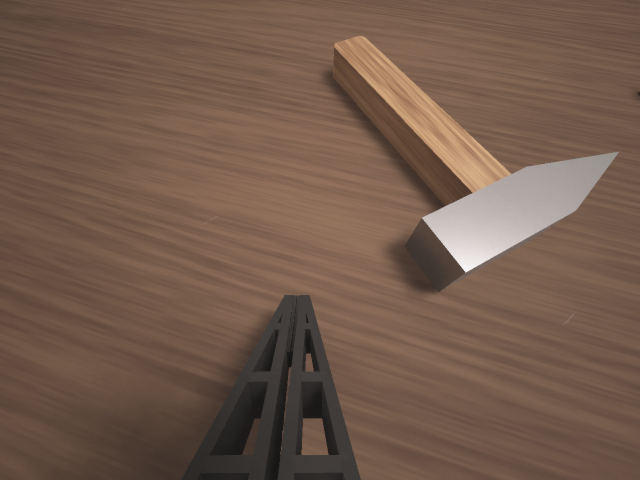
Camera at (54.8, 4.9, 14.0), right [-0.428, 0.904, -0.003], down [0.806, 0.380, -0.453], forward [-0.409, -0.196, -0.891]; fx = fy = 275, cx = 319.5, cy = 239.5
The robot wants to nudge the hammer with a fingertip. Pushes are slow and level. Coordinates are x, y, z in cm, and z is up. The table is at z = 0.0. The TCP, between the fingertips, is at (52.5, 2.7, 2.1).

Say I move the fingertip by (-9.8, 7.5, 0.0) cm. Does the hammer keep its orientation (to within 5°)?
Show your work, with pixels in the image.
The push goes from (297, 302) to (509, 195).
In the image, it goes mostly right.
The center of mass is at (492, 208). Projected to the push's height, it's at (499, 201).
The push's line passes through the center of mass.
Pushing right, through the center of mass, slides it with almost no turn.
Answer: Yes
